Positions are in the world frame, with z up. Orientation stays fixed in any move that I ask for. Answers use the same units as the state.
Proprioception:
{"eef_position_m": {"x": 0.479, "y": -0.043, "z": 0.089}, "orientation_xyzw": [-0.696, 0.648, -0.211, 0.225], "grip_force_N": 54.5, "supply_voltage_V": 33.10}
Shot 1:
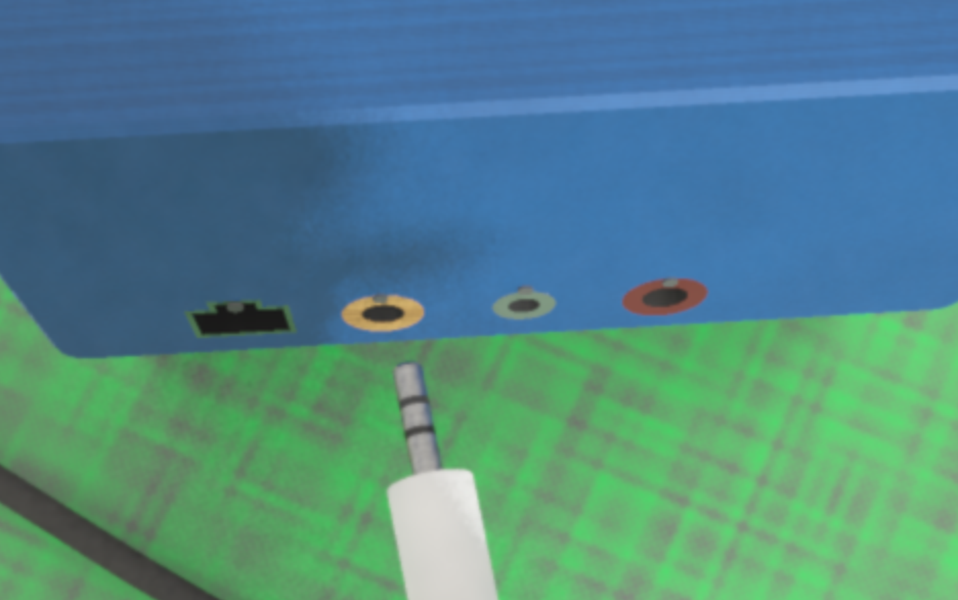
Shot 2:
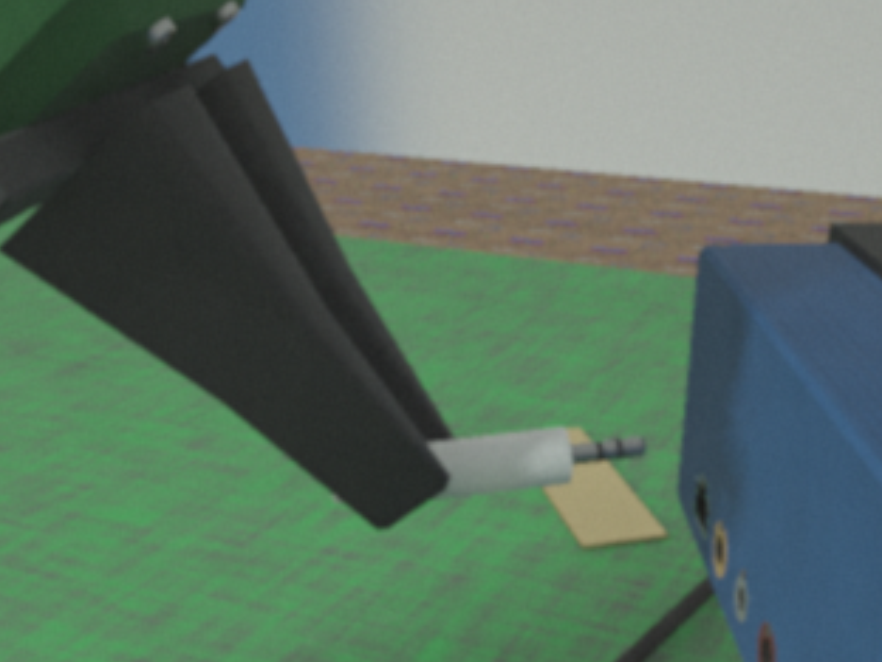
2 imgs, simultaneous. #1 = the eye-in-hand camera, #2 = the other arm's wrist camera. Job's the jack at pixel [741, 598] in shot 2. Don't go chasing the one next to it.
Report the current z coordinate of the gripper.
0.089
